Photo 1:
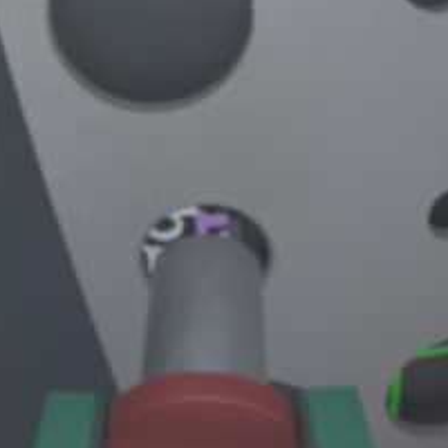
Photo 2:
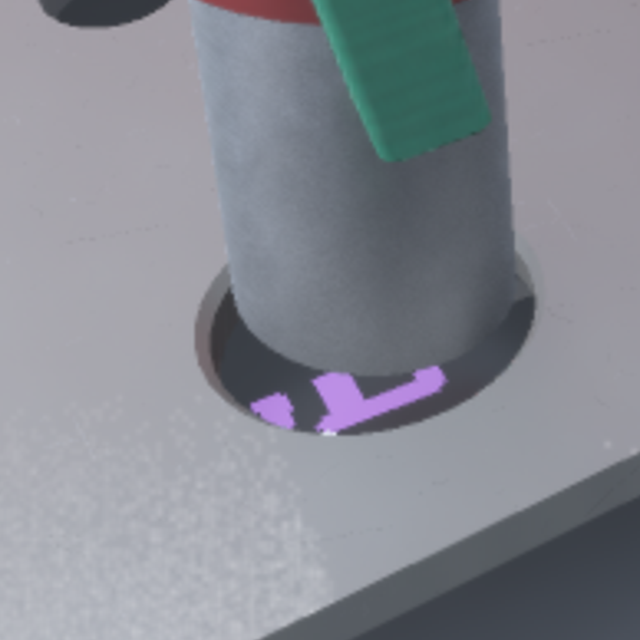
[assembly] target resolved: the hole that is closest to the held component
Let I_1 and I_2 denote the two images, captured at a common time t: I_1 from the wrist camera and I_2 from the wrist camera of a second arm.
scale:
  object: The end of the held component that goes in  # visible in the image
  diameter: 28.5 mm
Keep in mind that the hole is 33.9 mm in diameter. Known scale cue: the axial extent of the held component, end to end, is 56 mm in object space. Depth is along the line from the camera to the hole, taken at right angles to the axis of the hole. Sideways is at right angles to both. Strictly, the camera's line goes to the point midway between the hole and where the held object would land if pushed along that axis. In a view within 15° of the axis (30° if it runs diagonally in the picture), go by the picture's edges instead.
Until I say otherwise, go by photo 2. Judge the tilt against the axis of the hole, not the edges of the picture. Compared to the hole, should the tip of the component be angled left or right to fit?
Right.
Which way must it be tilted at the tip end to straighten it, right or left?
right
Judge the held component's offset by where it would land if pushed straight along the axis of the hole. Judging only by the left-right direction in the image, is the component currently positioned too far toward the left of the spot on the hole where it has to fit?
No
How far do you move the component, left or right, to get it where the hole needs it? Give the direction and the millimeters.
1.2 mm left
